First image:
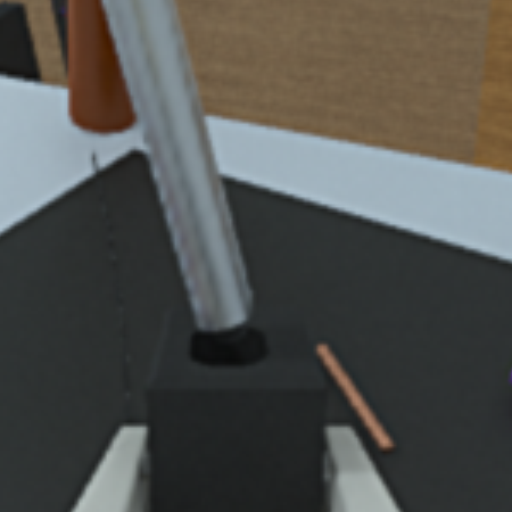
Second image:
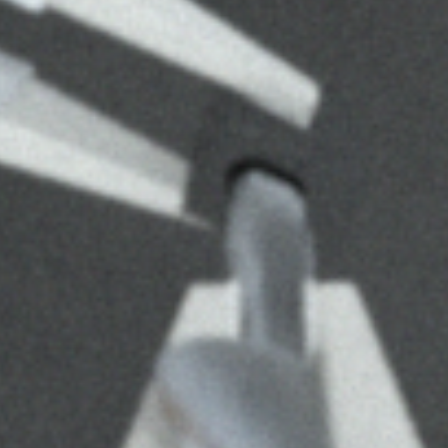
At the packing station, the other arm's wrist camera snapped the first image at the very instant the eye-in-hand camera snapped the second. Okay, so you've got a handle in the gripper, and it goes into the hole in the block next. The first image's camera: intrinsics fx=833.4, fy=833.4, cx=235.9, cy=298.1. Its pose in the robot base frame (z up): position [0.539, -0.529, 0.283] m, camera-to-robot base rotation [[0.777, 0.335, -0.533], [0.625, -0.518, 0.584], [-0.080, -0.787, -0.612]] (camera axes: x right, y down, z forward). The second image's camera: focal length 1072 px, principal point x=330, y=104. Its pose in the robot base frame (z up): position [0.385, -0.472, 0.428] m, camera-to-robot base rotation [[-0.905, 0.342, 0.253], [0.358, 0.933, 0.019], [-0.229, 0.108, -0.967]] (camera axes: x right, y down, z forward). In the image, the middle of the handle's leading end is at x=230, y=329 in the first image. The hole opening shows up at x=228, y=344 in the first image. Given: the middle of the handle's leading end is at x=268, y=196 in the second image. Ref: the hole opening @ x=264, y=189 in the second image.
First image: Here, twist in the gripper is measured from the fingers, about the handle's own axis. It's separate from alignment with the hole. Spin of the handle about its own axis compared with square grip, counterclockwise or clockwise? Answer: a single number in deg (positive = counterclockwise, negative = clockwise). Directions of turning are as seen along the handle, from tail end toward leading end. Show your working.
Across its leading end, its midline runs from x=215, y=332 to x=245, y=326
Square in the fingers, that would run from x=216, y=335 to x=244, y=323
So it's rolled about 28° clockwise
Answer: -28

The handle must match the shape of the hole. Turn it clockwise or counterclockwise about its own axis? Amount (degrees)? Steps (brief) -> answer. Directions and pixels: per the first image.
Across its leading end, its midline runs from x=215, y=332 to x=245, y=326
Matched to the hole, that would run from x=215, y=332 to x=245, y=325
So it's rolled about 1° clockwise
Answer: 1° counterclockwise

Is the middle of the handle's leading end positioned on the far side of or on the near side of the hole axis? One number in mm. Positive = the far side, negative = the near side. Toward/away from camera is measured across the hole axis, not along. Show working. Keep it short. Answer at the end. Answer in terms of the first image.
The first image: leading end at x=230, y=329, hole at x=228, y=344
The second image: leading end at x=268, y=196, hole at x=264, y=189
Let g be the gap along the axis, d the offset away from the first image's camera, and s the offset to the right in the first image
s ≈ 0.4 mm
In the first image it looks 2.5 mm out along the axis: 0.94 g + 0.35 d = 2.5
In the second image it looks 0.9 mm across the axis (right is positive): 0.91 d - 0.42 s = 0.9
Solving: g = 2.2 mm, d = 1.2 mm
Answer: 1.2

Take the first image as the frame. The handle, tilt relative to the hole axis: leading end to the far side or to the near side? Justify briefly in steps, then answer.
If it were straight, the handle would be seen about 71° from end-on
It's seen about 65° from end-on
Its tail end leans 71 - 65 = 6° to the near side, so its leading end points to the far side
Answer: Far side

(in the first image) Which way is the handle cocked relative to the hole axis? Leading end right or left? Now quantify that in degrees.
14° right

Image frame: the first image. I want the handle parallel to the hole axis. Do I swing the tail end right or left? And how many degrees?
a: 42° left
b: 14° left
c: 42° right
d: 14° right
d
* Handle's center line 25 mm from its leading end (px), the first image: x=190, y=185
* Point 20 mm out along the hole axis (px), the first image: x=227, y=224
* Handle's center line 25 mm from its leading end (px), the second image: x=269, y=217
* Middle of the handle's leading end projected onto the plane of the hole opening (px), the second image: x=268, y=192
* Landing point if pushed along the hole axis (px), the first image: x=230, y=342

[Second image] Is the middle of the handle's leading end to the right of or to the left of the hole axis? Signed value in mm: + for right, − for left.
0.9

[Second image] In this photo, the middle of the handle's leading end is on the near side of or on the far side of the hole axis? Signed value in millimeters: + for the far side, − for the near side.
0.9

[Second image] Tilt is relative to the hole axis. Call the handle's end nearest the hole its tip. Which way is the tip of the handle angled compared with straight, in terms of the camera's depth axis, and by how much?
Away from the camera, 15°

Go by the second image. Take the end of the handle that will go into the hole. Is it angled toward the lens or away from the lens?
Away from the lens
